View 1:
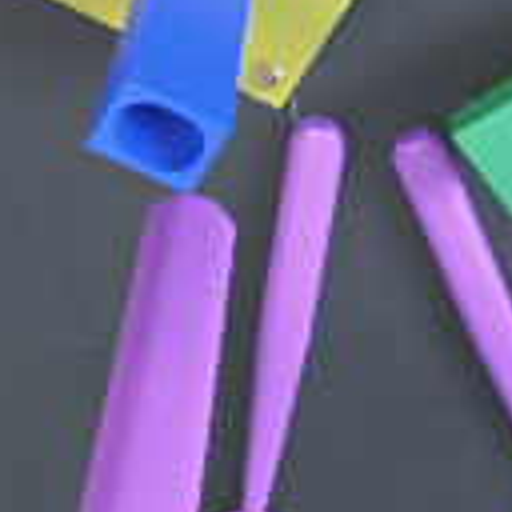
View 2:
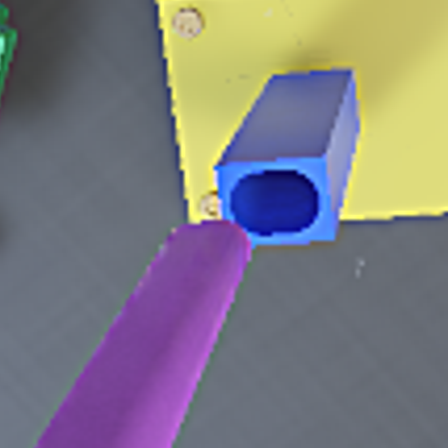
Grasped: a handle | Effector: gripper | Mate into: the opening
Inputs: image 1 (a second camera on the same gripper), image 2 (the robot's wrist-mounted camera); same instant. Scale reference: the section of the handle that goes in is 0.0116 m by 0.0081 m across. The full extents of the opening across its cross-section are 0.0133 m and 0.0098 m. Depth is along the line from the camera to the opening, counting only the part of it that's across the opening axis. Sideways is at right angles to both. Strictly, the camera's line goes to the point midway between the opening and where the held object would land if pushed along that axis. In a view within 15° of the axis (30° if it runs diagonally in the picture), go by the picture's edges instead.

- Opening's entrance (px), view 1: x=158, y=137
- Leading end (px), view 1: x=193, y=210
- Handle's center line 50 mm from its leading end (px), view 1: x=143, y=487
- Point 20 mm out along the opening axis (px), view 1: x=139, y=220
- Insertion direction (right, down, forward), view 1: [-0.03, -0.47, 0.88]
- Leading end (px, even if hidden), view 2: x=212, y=239
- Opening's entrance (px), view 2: x=274, y=202
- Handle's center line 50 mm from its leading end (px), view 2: x=120, y=414
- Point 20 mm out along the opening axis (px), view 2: x=255, y=249
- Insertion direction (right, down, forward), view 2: [0.07, -0.25, 0.96]
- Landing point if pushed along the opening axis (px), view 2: x=228, y=209
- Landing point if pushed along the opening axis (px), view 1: x=203, y=156

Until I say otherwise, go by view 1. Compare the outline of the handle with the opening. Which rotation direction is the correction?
Clockwise

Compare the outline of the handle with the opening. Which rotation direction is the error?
Counterclockwise

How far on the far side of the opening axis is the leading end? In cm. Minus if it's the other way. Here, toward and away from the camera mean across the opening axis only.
0.17

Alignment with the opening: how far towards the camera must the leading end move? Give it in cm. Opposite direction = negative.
0.17

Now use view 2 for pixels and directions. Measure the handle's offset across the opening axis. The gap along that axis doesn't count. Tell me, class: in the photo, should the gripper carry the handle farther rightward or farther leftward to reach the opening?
It should carry it farther rightward.
